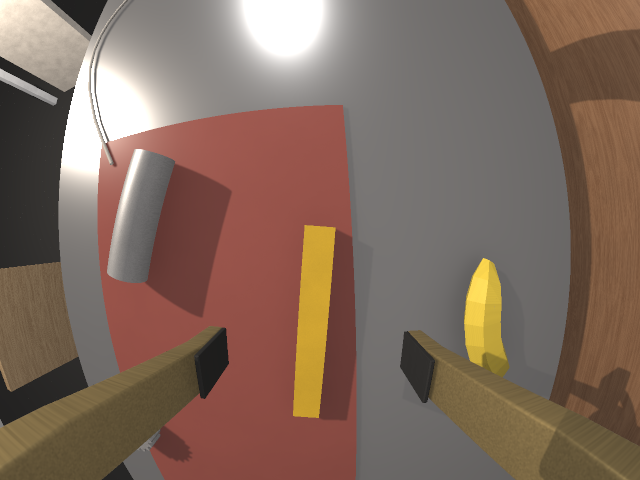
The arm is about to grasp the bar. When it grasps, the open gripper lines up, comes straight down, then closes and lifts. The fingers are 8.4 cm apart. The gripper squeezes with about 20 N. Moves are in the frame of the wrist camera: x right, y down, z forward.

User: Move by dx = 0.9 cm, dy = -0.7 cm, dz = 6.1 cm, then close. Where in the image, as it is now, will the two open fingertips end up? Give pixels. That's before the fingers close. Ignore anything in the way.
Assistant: (267, 304) and (389, 305)

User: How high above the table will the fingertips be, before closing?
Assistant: 0.6 cm

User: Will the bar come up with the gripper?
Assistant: Yes
